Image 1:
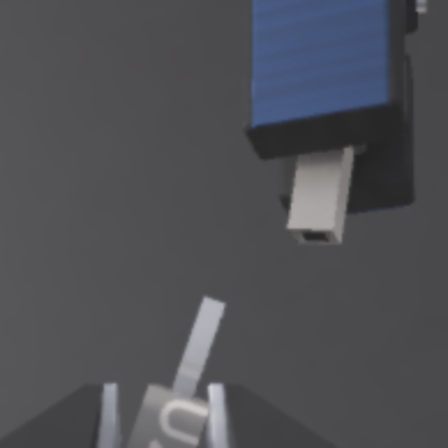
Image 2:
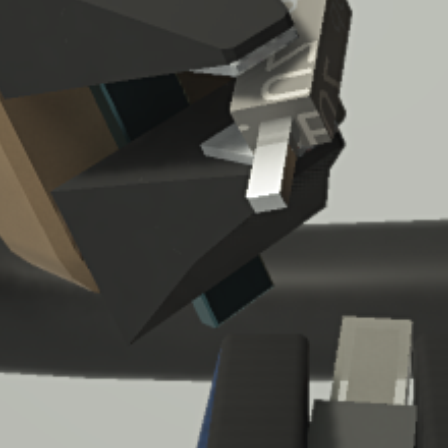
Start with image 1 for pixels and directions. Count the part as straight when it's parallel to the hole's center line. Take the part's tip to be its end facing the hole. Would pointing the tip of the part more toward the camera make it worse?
Yes
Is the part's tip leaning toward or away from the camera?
It's leaning toward the camera.
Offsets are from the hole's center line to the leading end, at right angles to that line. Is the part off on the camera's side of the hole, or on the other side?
the camera's side
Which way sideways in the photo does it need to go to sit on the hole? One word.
right
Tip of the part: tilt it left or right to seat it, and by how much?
Left by 11.3°
